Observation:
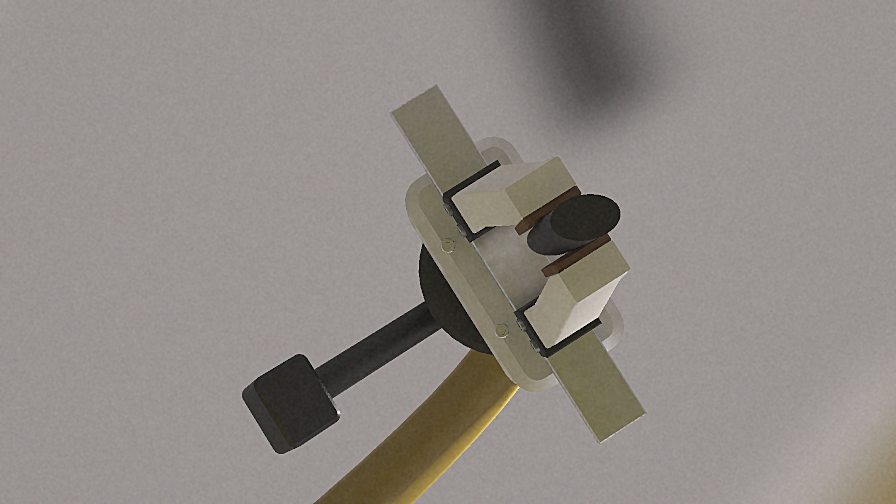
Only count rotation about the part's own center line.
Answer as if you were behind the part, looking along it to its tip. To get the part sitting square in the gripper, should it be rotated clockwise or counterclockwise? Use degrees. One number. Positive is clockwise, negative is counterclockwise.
22
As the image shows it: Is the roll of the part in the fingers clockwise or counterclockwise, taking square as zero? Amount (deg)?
22° clockwise
